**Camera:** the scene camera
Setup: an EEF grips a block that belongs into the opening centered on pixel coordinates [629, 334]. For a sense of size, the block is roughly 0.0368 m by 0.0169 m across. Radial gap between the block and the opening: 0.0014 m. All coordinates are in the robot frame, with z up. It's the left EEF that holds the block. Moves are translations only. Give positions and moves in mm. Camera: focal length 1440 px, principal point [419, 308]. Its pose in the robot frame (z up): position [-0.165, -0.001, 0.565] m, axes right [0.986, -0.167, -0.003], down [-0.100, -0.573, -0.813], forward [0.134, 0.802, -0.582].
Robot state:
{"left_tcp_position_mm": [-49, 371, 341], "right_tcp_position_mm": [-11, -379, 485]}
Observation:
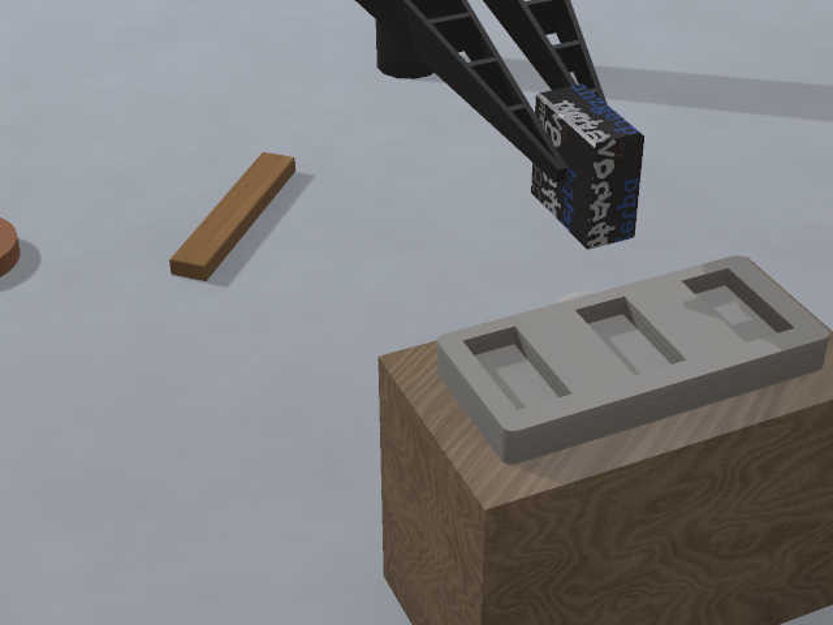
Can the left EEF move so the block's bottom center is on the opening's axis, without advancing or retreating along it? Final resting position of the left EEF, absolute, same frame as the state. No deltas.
[-31, 365, 341]
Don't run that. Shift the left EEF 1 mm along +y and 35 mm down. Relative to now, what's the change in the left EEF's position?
[0, 1, -35]
